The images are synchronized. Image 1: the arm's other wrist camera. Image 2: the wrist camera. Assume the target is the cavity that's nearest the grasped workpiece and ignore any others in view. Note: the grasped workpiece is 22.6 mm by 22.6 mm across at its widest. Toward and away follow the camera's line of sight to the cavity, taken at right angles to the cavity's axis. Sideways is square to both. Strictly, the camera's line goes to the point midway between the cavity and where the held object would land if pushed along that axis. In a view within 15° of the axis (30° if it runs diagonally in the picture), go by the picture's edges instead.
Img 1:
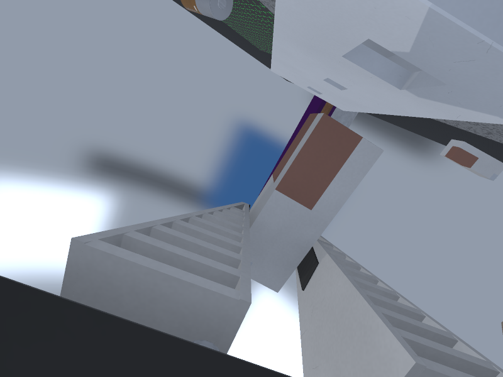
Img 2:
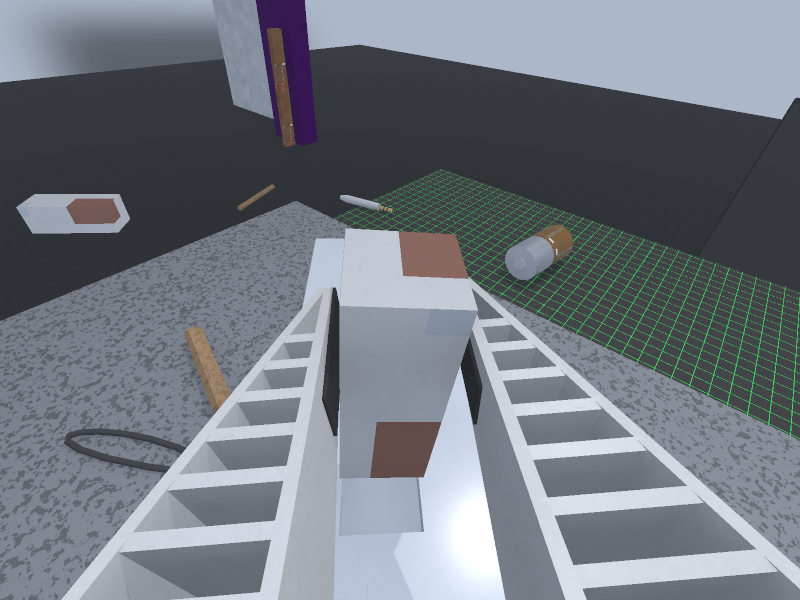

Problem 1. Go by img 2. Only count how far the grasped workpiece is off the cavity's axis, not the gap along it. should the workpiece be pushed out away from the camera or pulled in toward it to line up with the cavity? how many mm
pulled in toward the camera, 5.3 mm
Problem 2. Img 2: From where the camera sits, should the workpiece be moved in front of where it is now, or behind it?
in front
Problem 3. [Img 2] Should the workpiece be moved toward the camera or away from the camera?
toward the camera
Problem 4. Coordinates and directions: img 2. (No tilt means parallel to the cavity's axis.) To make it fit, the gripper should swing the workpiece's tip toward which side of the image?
Right
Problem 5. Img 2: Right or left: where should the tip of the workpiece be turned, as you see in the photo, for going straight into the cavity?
right
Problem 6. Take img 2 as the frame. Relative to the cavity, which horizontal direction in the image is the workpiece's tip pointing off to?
Left
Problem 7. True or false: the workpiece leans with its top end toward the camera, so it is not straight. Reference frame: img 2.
True
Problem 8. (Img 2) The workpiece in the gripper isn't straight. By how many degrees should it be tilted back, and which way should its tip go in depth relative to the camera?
2.5°, tip toward the camera
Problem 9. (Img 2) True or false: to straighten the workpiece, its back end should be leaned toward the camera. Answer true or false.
false
